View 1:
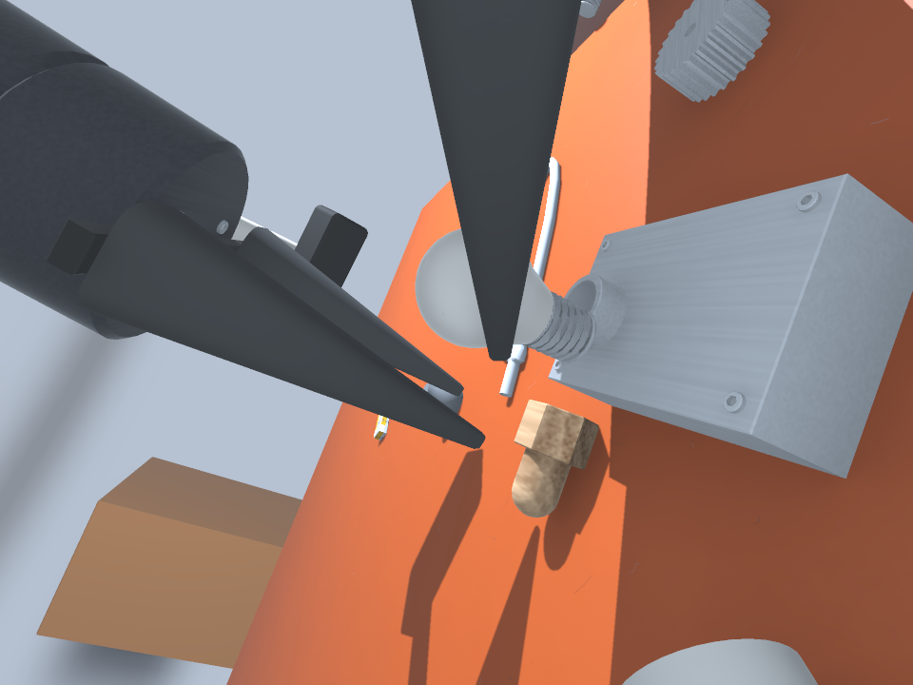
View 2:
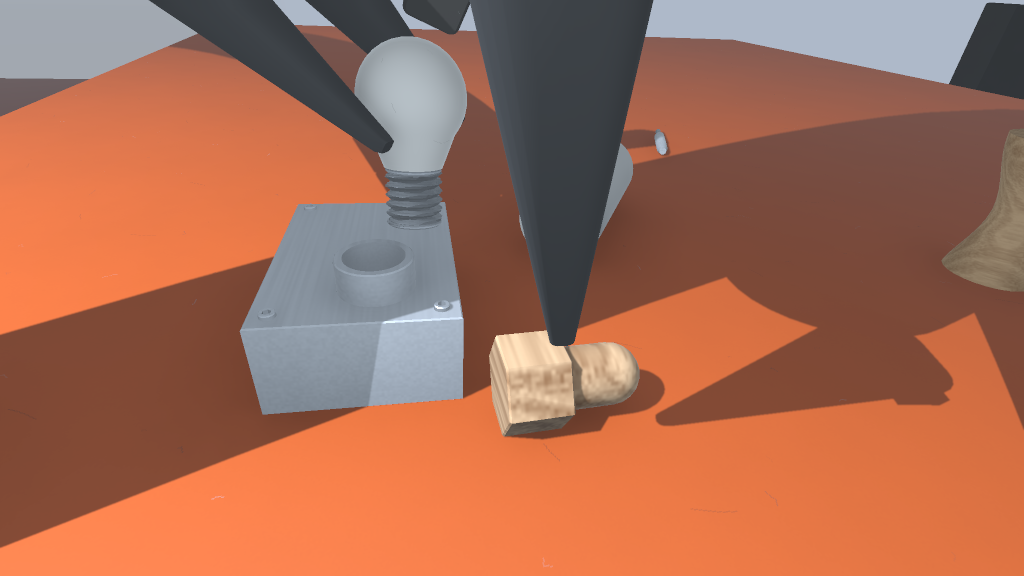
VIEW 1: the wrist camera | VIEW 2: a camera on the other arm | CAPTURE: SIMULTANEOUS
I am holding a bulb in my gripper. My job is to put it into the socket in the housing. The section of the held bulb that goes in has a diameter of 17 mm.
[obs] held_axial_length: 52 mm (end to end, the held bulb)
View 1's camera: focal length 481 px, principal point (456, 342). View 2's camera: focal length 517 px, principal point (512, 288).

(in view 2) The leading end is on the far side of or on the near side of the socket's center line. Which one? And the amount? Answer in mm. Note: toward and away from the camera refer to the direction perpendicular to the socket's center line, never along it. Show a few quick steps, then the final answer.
View 2: leading end at (414, 222), socket at (374, 255)
View 1: leading end at (575, 336), socket at (577, 305)
Let g be the gap along the axis, d the offset away from view 2's camera, and s the offset to the right in view 2
s ≈ 12.5 mm
In view 2 it looks 9.1 mm out along the axis: 0.89 g + 0.46 d - 0.02 s = 9.1
In view 1 it looks -3.9 mm out along the axis: 0.88 g - 0.45 d - 0.14 s = -3.9
Solving: g = 4.0 mm, d = 12.6 mm
So: 12.6 mm to the far side
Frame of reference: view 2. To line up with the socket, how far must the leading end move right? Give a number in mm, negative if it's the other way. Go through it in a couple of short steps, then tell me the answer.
Leading end at (414, 222), socket at (374, 255)
Gap along the axis ≈ 4.0 mm
Pushed straight in, it lands at (415, 234)
Its miss has a component of 42.8 px right
Scale that way ≈ 3.43 px/mm
Offset = 42.8 / 3.43 = 12.5 mm
So: -12.5
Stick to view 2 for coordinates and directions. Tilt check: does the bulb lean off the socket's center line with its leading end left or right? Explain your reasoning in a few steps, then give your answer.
Leading end at (414, 222)
50 mm back along its center line: (410, 43)
If it were straight, that would be at (405, 44)
The difference has a component of 6.1 px right
At about 3.86 px/mm, that's 6.1 / 3.86 = 1.6 mm
Its back end leans asin(1.6 / 50) = 2° that way, so its leading end points left
So: left
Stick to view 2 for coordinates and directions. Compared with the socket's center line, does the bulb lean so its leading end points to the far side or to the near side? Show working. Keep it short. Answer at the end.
If it were straight, the bulb would be seen about 66° from end-on
It's seen about 75° from end-on
Its back end leans 75 - 66 = 9° to the far side, so its leading end points to the near side
So: near side
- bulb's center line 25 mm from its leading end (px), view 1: (509, 304)
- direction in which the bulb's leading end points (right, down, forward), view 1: [0.83, 0.34, 0.45]
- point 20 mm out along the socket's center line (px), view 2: (367, 189)
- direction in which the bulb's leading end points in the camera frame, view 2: [-0.05, 0.93, 0.38]
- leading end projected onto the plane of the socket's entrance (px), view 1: (586, 342)
